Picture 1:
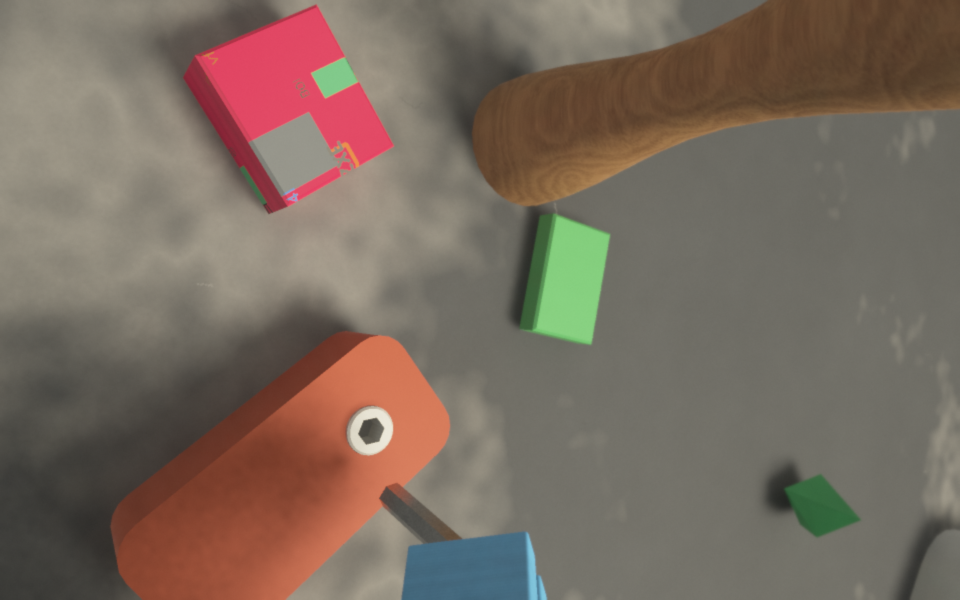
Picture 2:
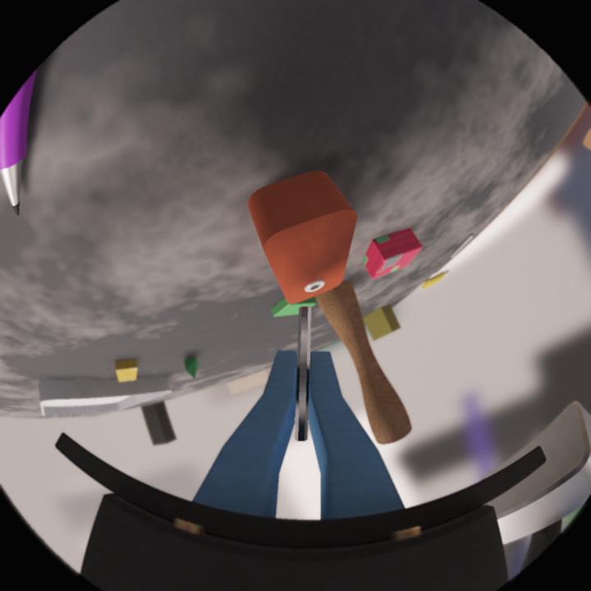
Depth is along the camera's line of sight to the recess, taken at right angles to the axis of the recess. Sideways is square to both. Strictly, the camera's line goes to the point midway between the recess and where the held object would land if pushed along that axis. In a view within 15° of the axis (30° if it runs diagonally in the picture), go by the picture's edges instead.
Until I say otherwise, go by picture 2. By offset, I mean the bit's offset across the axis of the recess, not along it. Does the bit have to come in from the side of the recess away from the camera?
No

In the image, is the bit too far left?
Yes

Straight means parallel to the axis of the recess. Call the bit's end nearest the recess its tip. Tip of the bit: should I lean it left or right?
Left.
